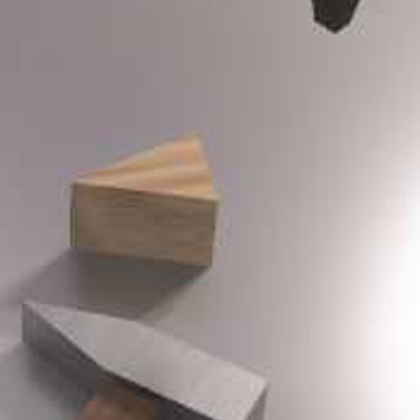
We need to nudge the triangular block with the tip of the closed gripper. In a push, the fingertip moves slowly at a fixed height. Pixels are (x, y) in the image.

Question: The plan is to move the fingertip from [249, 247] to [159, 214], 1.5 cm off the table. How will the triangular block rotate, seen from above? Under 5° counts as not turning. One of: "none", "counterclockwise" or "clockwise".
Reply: clockwise
